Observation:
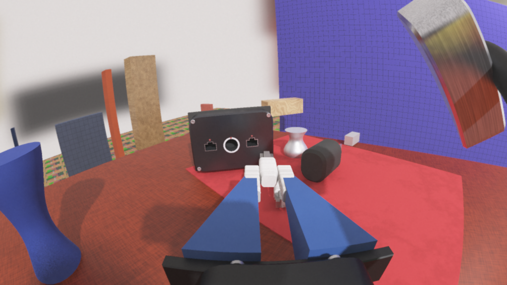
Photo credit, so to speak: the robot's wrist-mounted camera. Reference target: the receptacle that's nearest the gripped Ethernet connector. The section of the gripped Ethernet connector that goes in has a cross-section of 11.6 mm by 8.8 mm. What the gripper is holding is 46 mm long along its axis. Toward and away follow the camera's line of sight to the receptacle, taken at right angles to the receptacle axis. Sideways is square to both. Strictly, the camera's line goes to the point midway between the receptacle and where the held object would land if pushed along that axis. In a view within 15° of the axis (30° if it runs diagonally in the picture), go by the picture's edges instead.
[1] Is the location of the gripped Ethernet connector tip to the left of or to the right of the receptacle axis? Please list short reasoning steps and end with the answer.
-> Tip at (266, 156), receptacle at (252, 143)
Gap along the axis ≈ 53.9 mm
Pushed straight in, it lands at (255, 139)
Its miss has a component of 4.8 px to the right
Scale that way ≈ 0.88 px/mm
Offset = 4.8 / 0.88 = 5.5 mm
Final answer: right

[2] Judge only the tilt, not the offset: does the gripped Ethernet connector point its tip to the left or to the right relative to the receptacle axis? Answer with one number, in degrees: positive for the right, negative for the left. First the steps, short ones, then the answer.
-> Tip at (266, 156)
30 mm back along its center line: (267, 171)
If it were straight, that would be at (275, 170)
The difference has a component of 6.5 px to the left
At about 1.3 px/mm, that's 6.5 / 1.3 = 5.0 mm
Its tail end leans asin(5.0 / 30) = 10° that way, so its tip points to the right
Final answer: 10

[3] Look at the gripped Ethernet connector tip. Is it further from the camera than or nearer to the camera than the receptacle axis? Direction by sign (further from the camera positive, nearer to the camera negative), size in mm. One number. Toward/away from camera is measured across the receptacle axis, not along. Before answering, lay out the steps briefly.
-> Tip at (266, 156), receptacle at (252, 143)
Gap along the axis ≈ 53.9 mm
Pushed straight in, it lands at (255, 139)
Its miss has a component of 1.4 px nearer to the camera
Scale that way ≈ 0.83 px/mm
Offset = 1.4 / 0.83 = 1.7 mm
Final answer: -1.7

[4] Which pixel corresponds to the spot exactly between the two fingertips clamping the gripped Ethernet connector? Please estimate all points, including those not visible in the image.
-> (267, 170)

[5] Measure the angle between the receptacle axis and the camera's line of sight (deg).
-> 20
